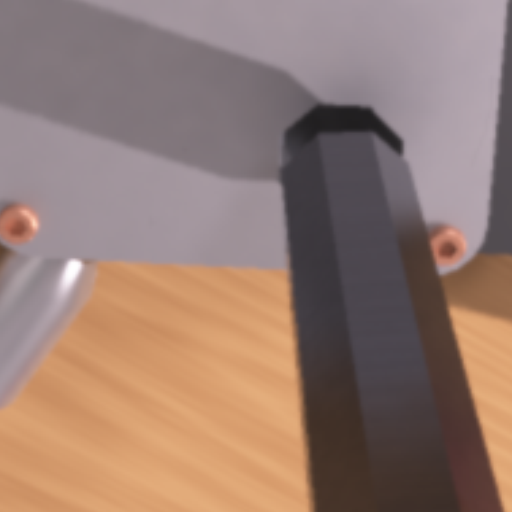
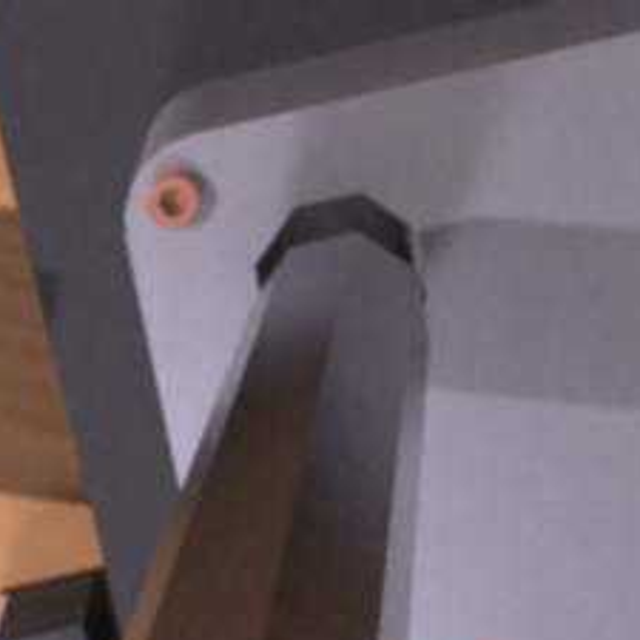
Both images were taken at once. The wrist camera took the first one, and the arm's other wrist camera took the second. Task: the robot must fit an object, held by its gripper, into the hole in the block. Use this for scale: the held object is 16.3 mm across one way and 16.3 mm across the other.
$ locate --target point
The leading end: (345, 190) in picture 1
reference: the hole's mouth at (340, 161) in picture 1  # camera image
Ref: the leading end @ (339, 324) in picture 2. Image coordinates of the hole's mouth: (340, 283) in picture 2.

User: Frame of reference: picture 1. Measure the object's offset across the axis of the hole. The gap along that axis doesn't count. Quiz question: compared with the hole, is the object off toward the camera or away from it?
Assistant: Toward it
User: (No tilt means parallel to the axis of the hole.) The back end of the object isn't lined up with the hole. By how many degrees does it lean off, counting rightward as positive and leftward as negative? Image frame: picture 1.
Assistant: +6°
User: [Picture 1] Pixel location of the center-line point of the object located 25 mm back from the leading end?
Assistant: (365, 301)
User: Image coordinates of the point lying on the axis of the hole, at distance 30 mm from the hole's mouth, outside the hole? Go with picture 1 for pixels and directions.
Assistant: (335, 285)
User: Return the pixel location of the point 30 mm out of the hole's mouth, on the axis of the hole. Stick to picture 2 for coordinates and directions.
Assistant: (355, 370)
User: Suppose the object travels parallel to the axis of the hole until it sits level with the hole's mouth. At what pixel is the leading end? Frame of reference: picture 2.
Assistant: (335, 297)
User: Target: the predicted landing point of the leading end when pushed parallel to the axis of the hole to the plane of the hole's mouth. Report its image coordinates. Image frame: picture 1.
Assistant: (346, 152)
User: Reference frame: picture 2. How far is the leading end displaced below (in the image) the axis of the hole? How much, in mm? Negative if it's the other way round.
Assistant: 1.4
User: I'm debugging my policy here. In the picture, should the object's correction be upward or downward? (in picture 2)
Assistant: Upward
